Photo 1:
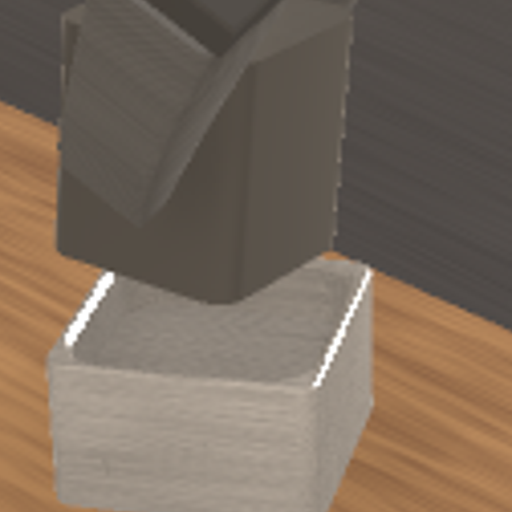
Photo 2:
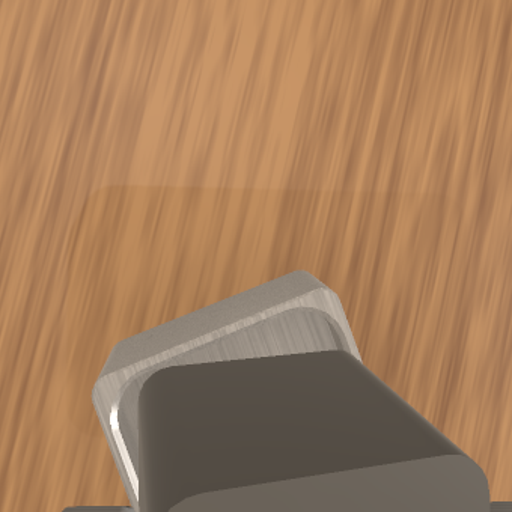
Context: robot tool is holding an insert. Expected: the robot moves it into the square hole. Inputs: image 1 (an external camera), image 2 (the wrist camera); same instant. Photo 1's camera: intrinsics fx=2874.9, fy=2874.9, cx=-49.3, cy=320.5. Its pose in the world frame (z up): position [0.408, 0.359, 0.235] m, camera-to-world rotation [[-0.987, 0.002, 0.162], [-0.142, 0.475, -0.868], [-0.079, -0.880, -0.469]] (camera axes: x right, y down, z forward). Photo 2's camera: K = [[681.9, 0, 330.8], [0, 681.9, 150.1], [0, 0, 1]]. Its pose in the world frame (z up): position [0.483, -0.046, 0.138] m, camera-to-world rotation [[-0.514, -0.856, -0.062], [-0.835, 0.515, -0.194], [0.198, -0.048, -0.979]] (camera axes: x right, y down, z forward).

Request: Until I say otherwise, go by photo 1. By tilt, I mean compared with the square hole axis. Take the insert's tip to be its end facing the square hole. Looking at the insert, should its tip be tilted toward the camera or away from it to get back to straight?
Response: away
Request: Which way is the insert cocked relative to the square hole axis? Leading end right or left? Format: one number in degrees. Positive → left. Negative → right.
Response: 6
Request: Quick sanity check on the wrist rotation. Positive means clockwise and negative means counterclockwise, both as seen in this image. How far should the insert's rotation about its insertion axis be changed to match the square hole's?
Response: -19°
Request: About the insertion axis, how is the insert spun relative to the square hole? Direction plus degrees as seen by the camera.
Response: CW 19°
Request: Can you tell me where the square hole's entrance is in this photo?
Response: (211, 311)
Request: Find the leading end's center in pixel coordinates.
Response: (194, 245)
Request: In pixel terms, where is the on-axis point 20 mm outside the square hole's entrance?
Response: (207, 195)
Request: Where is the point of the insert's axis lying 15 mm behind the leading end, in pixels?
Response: (200, 154)
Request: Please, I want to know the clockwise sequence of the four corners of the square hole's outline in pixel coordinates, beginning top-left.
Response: (128, 247), (358, 267), (303, 383), (58, 358)
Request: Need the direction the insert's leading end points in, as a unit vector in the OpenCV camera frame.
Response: [-0.02, 0.90, 0.43]
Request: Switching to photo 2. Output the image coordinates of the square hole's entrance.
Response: (258, 452)
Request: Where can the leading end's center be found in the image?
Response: (257, 471)
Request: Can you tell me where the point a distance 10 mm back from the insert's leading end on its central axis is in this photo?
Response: (271, 505)
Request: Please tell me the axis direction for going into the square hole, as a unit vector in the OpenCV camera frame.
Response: [-0.20, 0.05, 0.98]
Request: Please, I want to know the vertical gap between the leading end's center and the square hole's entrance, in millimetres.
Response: 11.6 mm
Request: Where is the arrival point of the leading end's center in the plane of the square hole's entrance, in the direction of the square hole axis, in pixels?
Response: (250, 442)
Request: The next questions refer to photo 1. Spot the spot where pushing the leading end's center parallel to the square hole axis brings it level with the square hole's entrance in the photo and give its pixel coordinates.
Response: (197, 312)
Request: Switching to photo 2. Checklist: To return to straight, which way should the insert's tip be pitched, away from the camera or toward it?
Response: The tip should be pitched 4° away from the camera.
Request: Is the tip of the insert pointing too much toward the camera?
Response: Yes
